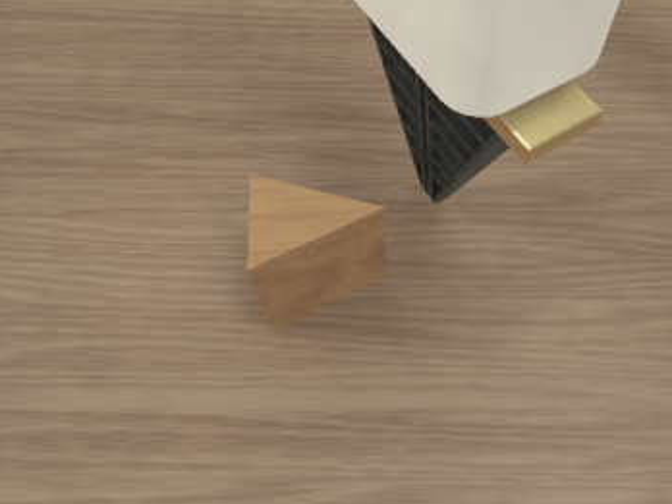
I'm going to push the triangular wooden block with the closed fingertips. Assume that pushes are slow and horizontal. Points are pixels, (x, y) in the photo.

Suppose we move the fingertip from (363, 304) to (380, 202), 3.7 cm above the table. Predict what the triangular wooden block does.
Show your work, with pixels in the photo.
In the photo, it goes mostly up.
The center of mass is at (302, 251). Projected to the push's height, it's at (296, 225).
The push's line passes right of the center of mass.
Pushing up, right of the center of mass, turns it counterclockwise.
Answer: It slides, and turns counterclockwise by about 25° (seen from above).
